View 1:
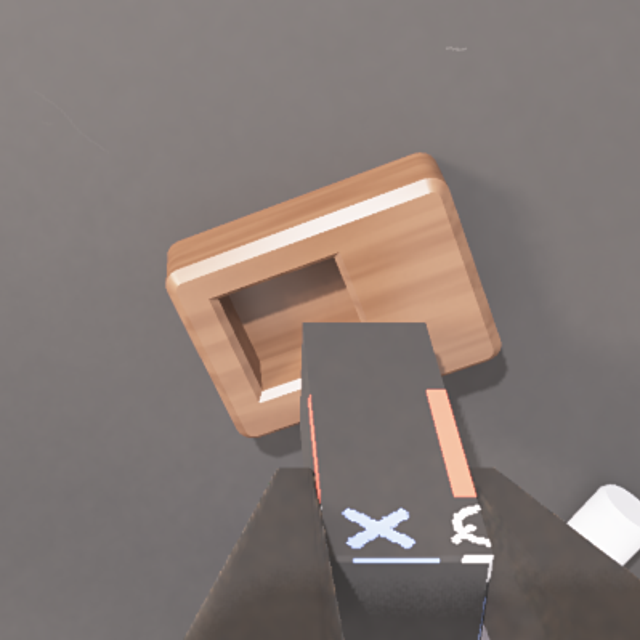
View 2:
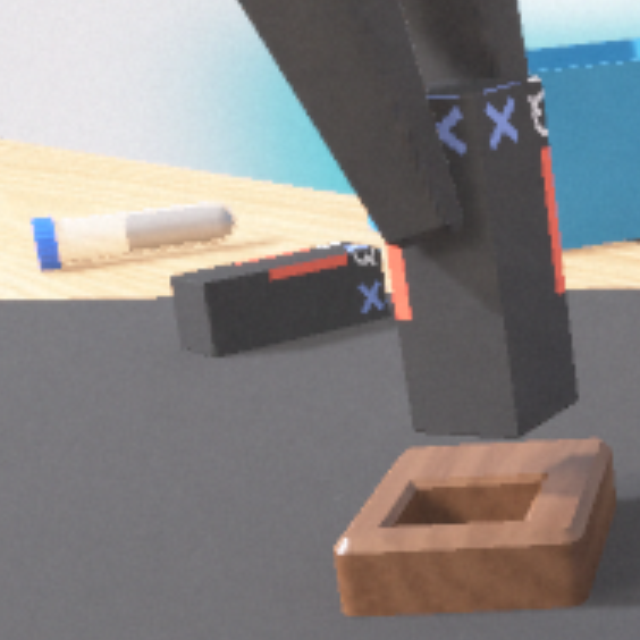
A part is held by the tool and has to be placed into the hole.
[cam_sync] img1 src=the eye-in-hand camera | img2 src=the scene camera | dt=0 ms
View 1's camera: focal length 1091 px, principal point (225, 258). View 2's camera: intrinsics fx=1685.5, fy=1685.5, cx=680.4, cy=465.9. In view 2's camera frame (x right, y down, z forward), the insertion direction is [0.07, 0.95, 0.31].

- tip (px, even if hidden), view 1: (360, 371)
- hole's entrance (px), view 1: (297, 330)
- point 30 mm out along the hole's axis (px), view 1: (314, 445)
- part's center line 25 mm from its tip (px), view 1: (379, 475)
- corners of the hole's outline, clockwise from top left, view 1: (218, 302), (335, 260), (374, 357), (262, 395)
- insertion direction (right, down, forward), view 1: [-0.02, -0.48, 0.88]
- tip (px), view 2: (497, 417)
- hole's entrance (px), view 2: (467, 499)
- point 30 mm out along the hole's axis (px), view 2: (444, 307)
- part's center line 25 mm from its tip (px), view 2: (476, 259)
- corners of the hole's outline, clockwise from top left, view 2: (416, 481), (541, 475), (521, 518), (387, 524)
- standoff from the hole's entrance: 10.4 mm
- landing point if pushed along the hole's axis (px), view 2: (504, 480)
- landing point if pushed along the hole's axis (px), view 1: (352, 335)

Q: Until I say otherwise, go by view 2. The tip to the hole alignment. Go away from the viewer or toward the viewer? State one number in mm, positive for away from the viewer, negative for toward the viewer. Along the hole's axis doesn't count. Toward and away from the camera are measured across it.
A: -6.9

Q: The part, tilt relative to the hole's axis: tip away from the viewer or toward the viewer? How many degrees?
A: 1° away

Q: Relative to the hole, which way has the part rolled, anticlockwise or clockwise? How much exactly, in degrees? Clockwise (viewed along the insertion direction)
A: 22° clockwise

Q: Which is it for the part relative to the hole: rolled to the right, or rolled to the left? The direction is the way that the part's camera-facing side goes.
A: left

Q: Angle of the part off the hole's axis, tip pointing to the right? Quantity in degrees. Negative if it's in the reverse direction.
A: +1

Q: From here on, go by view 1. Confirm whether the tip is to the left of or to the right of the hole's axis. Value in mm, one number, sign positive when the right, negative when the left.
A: +8.7

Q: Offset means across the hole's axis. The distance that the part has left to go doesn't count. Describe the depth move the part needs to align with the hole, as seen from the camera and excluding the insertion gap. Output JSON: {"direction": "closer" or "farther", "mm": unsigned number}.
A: {"direction": "closer", "mm": 2.9}
